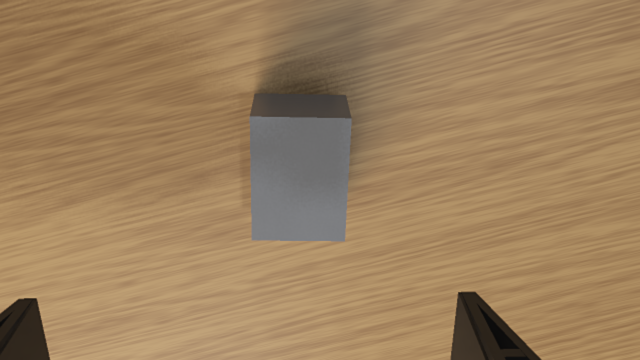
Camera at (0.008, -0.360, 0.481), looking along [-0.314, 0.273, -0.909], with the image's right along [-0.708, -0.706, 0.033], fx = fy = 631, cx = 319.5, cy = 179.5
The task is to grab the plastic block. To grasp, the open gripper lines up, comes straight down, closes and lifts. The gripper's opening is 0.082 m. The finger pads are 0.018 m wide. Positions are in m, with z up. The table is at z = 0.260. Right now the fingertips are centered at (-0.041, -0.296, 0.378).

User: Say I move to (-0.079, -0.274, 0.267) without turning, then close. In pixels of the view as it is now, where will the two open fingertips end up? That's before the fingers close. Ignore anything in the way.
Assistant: (199, 239) and (409, 236)

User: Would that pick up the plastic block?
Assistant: No
